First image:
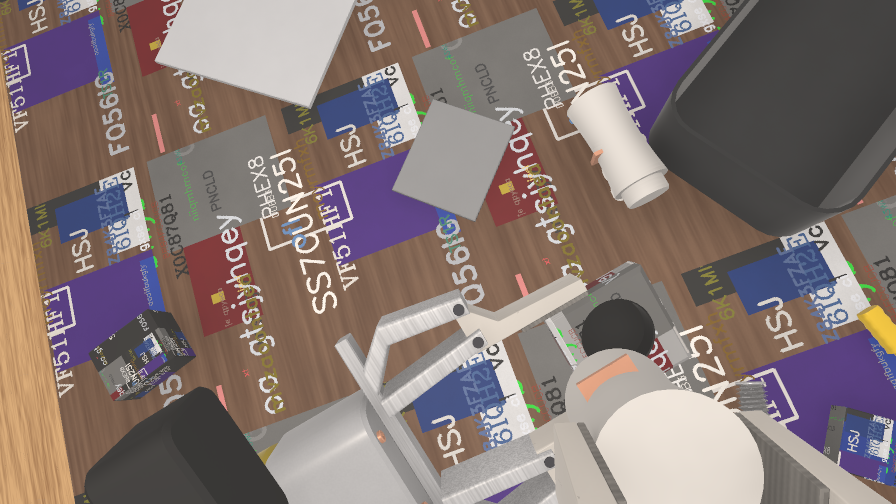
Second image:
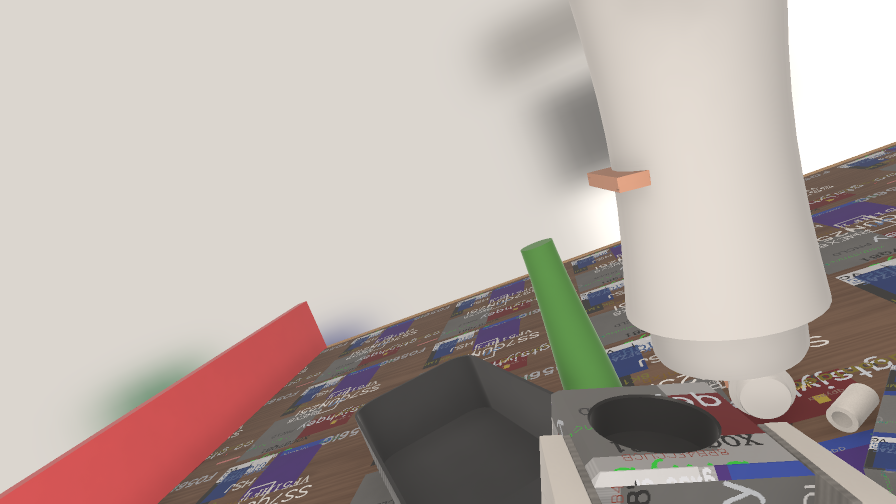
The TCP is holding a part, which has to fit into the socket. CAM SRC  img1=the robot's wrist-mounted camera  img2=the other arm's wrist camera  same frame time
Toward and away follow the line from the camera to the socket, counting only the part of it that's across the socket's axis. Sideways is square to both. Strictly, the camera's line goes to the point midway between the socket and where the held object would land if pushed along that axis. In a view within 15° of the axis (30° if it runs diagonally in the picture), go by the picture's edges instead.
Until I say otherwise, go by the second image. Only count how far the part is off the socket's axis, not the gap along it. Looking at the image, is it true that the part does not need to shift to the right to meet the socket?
Yes

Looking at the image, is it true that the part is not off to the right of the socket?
No

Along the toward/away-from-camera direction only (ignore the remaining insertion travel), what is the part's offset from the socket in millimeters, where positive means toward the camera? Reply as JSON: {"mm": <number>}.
{"mm": 10.4}

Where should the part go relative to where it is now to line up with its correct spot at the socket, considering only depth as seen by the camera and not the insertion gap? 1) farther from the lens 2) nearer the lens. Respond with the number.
1

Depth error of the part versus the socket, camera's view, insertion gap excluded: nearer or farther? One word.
nearer

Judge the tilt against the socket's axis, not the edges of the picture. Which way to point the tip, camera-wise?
Toward the camera.

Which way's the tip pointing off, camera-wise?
Away from the camera.

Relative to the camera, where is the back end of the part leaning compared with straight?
Toward the camera

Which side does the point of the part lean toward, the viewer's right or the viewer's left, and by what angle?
The viewer's right, 9°
